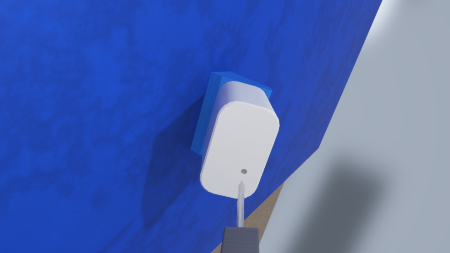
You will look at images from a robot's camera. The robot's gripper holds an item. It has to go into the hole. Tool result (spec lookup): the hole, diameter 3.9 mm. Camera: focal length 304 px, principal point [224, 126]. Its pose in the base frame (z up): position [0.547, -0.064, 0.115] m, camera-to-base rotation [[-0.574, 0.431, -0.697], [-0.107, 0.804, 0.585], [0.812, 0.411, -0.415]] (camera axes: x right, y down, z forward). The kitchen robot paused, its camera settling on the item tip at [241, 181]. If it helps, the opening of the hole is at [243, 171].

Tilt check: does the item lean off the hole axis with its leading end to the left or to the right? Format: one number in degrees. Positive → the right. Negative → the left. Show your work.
Leading end at [241, 181]
30 mm back along its center line: [240, 213]
If it were straight, that would be at [246, 214]
The difference has a component of 5.7 px to the left
At about 2.05 px/mm, that's 5.7 / 2.05 = 2.8 mm
Its tail end leans asin(2.8 / 30) = 5° that way, so its leading end points to the right
Answer: 5
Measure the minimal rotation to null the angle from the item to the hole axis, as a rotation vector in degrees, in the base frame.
[-1, -5, 0]
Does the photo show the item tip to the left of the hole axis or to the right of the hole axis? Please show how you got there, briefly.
Leading end at [241, 181], hole at [243, 171]
Gap along the axis ≈ 12.2 mm
Pushed straight in, it lands at [240, 170]
Its miss has a component of 3.3 px to the left
Scale that way ≈ 1.62 px/mm
Offset = 3.3 / 1.62 = 2.0 mm
Answer: Left
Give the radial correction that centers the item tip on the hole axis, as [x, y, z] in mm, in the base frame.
[-1.2, 0.6, 1.9]
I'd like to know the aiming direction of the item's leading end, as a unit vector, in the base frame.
[-0.85, 0.25, -0.47]
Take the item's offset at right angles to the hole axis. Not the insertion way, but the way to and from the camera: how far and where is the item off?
1.1 mm too close to the camera
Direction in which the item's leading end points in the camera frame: [0.08, -0.35, 0.93]
